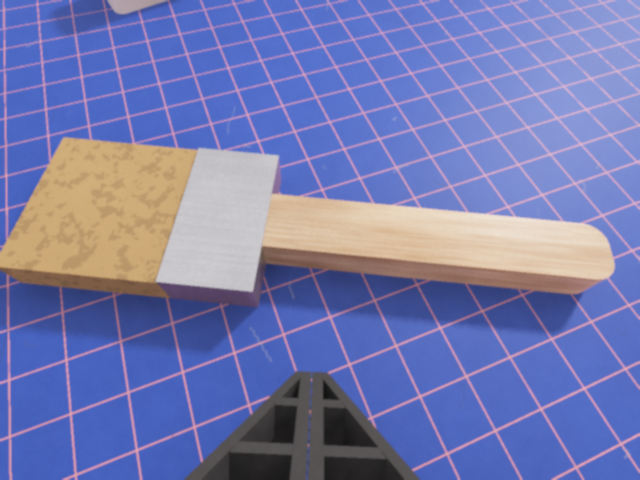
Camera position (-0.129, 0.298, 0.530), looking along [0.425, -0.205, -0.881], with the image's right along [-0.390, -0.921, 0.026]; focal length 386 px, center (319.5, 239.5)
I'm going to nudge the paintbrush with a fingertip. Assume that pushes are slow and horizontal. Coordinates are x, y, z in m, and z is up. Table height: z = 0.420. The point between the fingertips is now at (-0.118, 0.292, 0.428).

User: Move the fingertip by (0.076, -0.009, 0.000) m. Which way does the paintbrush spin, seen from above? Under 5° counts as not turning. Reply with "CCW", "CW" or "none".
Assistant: CCW

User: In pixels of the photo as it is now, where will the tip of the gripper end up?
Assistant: (250, 156)

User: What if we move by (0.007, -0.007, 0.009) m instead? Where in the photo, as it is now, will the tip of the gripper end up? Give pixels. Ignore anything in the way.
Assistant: (328, 343)

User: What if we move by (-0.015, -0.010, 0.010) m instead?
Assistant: (379, 431)

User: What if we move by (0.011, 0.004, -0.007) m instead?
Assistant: (283, 358)

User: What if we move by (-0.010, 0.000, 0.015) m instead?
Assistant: (330, 426)

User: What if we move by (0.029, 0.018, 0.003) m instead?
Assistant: (205, 307)

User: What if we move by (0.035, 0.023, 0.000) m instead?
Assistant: (185, 298)

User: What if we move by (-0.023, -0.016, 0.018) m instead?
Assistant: (436, 459)
